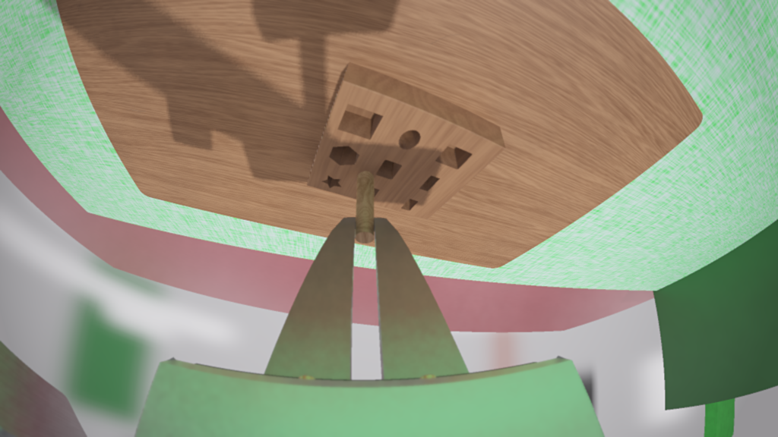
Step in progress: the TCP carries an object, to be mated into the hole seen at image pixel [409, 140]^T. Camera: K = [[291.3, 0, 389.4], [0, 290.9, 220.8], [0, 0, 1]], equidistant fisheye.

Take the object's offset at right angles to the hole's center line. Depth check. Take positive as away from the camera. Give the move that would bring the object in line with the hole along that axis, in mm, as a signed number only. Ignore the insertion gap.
-32
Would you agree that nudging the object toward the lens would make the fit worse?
No
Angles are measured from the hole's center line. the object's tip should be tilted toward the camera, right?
no
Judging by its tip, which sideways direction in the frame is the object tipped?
Left
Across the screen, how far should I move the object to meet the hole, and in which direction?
25 mm to the right
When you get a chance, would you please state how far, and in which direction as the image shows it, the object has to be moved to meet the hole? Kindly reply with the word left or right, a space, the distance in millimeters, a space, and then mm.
right 25 mm
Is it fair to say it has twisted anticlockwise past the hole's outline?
Yes
